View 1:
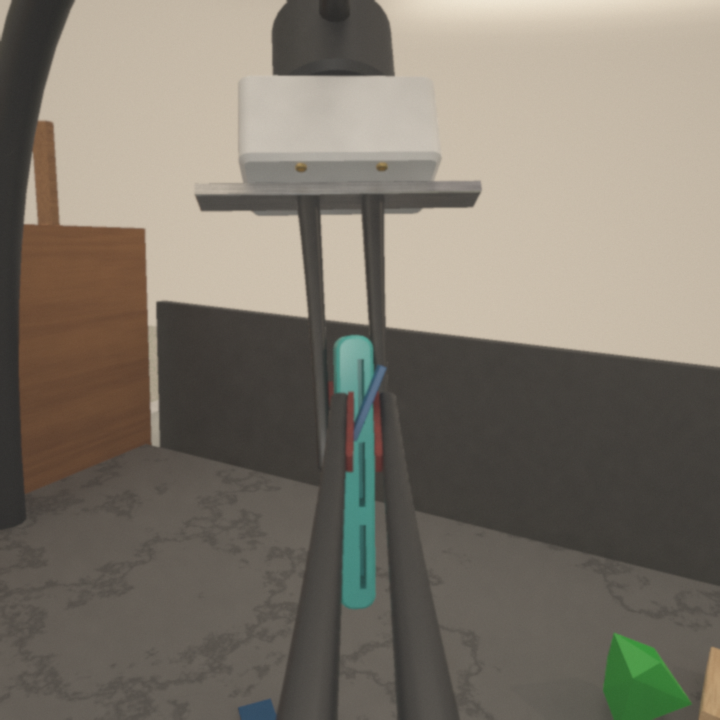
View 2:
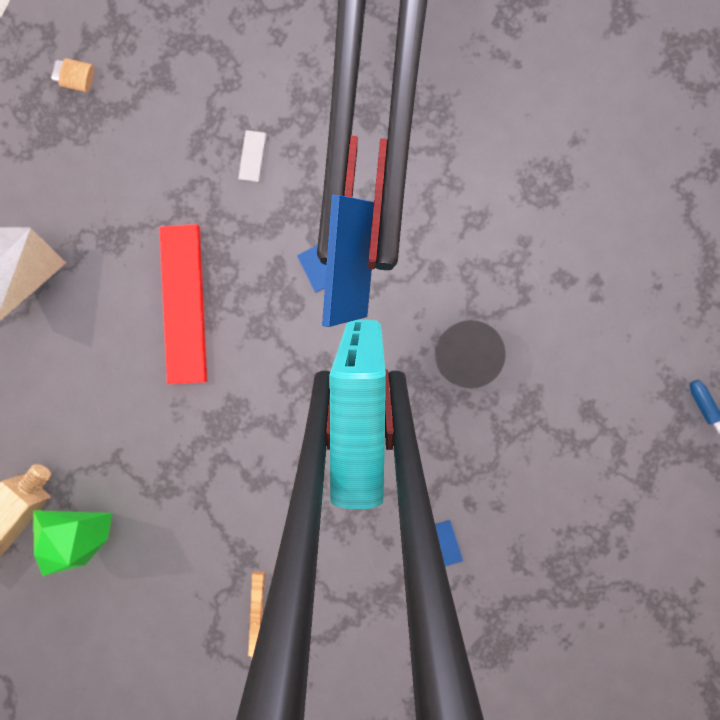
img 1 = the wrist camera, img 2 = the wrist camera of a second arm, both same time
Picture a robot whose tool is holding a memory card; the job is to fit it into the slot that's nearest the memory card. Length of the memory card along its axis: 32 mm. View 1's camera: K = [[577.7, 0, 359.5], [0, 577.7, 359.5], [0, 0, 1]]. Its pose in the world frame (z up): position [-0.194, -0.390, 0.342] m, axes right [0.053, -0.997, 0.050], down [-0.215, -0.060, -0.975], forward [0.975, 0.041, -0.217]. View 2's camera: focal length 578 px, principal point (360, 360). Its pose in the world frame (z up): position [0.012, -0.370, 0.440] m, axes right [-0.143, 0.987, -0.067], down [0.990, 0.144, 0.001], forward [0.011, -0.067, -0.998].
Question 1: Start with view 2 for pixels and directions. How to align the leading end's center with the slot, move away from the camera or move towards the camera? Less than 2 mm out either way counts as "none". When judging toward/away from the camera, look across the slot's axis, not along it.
none

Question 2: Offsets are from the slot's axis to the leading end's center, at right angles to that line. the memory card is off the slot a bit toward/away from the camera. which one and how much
away, 1.1 mm

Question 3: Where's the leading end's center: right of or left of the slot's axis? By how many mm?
Left, 1.5 mm

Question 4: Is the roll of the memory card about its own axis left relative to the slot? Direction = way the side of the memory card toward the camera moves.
Yes

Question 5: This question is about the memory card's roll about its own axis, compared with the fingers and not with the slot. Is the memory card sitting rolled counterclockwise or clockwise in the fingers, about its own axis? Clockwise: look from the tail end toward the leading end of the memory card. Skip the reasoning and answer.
Clockwise

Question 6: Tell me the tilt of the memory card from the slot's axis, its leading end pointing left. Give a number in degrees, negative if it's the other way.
5

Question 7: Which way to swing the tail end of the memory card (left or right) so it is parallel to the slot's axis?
Left

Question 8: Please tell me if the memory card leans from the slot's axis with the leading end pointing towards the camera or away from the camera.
Away

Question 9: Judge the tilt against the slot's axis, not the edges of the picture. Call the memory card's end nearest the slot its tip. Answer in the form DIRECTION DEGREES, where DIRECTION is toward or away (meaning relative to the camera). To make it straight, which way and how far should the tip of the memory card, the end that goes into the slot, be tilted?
toward 2
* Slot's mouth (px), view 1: (361, 391)
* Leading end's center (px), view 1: (367, 396)
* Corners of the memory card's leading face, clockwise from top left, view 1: (377, 364), (383, 366), (357, 429), (352, 426)
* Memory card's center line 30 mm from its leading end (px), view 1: (368, 403)
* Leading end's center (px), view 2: (346, 321)
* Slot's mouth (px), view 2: (351, 357)
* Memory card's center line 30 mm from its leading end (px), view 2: (355, 206)
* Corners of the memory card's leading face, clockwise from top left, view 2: (321, 326), (360, 316), (367, 317), (329, 327)
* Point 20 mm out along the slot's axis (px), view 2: (351, 283)
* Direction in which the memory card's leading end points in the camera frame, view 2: [-0.09, 0.97, 0.22]
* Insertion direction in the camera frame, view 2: [-0.01, 0.98, 0.19]
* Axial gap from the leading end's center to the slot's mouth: 9.6 mm
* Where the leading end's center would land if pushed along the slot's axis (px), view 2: (346, 356)
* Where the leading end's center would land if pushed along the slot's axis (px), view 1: (365, 394)

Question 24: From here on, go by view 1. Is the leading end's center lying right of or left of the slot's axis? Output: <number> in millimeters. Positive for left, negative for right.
-1.5
